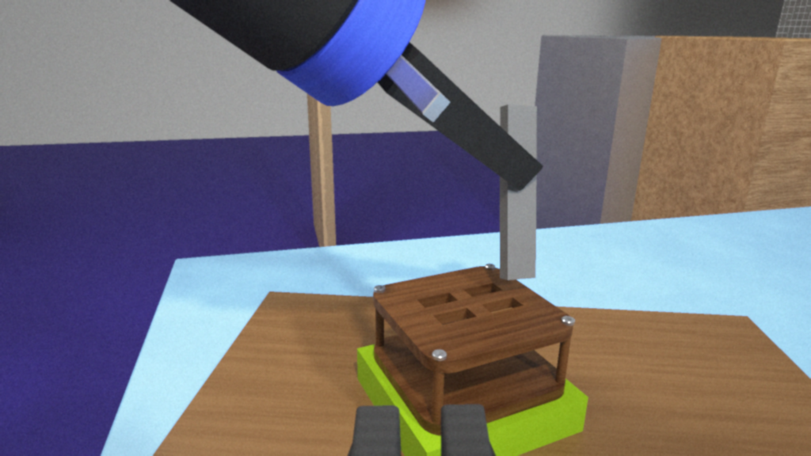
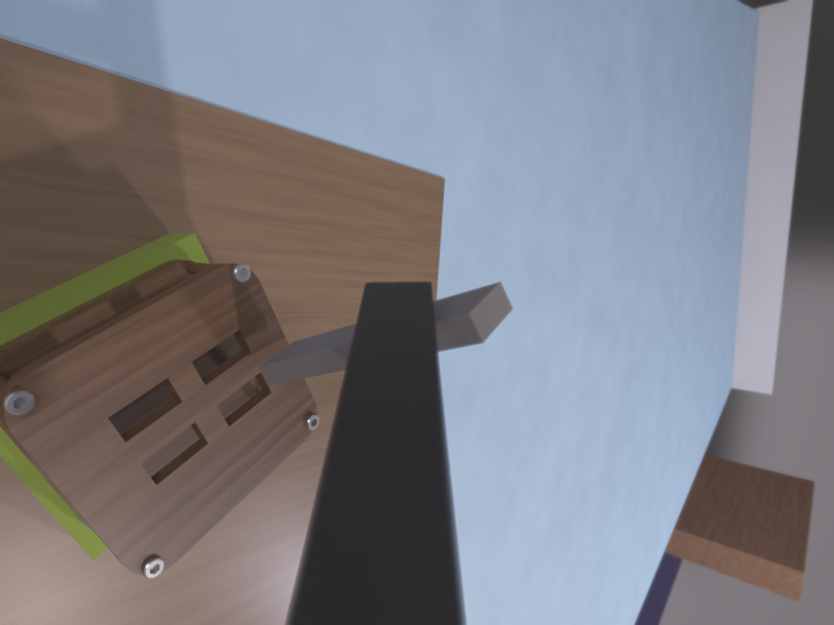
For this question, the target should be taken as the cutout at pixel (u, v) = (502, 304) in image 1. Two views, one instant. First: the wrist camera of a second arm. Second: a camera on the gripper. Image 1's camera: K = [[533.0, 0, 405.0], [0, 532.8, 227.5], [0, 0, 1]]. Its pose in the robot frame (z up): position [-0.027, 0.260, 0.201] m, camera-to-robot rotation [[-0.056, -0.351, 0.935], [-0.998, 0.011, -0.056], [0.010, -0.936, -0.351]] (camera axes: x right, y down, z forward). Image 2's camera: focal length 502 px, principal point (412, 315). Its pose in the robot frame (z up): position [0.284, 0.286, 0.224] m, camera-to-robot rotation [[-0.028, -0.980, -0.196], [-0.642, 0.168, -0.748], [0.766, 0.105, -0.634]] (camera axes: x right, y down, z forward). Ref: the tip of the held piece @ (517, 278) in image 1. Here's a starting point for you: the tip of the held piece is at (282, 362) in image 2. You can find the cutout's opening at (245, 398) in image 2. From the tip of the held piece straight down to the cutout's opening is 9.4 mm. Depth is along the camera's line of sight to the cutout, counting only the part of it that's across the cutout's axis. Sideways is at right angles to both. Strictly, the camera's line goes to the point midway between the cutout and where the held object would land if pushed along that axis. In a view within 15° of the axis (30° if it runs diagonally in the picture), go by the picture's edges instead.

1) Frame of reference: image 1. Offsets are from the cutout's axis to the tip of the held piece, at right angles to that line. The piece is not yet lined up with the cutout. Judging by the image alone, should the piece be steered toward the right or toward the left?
Toward the left
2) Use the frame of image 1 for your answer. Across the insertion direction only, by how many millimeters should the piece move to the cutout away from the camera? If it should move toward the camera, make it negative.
-15.2 mm
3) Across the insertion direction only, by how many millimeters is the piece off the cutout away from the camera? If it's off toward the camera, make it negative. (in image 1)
+15.2 mm
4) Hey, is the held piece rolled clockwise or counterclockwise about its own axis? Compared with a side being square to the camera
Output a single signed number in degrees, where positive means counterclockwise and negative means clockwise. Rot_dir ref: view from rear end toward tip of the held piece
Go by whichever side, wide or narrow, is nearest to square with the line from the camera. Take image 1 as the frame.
33
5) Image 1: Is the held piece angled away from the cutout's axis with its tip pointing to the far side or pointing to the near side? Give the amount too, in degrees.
Near side, 17 degrees
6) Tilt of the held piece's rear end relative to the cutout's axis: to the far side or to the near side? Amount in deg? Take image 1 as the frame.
Far side, 17 degrees
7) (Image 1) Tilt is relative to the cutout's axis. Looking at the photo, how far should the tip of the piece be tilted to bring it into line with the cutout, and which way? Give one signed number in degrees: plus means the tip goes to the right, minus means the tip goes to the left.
-5°
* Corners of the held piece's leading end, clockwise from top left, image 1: (499, 278), (527, 276), (535, 278), (507, 280)
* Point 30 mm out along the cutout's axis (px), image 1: (506, 253)
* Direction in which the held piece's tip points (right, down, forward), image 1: [0.01, 1.00, 0.05]
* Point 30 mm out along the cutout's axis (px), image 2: (295, 417)
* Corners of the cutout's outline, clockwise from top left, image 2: (216, 405), (261, 371), (271, 392), (229, 426)
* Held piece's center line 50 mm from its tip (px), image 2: (373, 340)
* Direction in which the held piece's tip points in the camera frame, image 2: [-0.72, 0.20, 0.66]
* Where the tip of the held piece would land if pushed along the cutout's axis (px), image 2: (267, 358)
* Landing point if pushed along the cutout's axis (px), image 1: (516, 293)
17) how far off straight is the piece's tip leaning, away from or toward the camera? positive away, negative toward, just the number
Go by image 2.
+9°
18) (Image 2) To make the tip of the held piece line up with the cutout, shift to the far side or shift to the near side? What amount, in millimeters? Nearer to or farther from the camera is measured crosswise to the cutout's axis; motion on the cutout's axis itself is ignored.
Near side, 2.8 mm
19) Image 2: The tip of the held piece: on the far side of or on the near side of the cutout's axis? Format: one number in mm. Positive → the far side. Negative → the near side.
2.8
